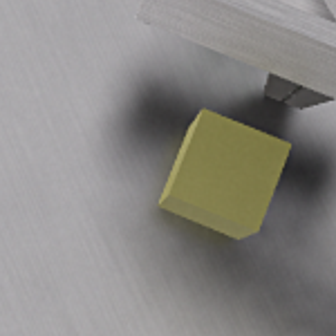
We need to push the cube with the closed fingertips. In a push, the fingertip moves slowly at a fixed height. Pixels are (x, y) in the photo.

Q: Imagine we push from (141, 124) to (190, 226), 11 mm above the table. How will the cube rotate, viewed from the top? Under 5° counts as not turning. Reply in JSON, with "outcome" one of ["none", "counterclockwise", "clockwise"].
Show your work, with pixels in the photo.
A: In the photo, it goes mostly down.
The center of mass is at (221, 176).
The push's line passes left of the center of mass.
Pushing down, left of the center of mass, turns it counterclockwise.
Answer: {"outcome": "counterclockwise"}
